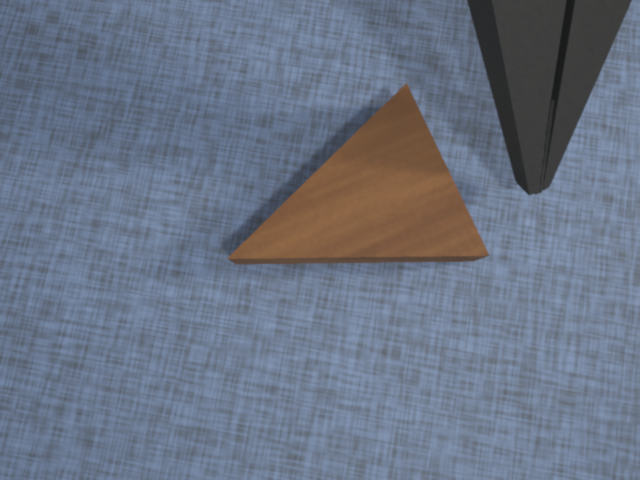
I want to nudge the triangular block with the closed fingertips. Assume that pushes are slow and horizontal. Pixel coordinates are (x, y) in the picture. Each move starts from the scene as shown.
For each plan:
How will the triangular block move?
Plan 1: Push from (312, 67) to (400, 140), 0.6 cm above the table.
It slides, and turns clockwise by about 15° (seen from above).
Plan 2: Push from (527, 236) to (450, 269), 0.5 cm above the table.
It slides, and turns clockwise by about 15° (seen from above).
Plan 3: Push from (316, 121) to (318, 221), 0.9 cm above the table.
It slides, and turns counterclockwise by about 25° (seen from above).
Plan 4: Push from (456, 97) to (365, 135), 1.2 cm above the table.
It slides, and turns counterclockwise by about 30° (seen from above).
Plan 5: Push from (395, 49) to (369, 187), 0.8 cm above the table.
It slides, and turns clockwise by about 15° (seen from above).
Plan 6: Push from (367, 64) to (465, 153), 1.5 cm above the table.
It slides, and turns clockwise by about 40° (seen from above).
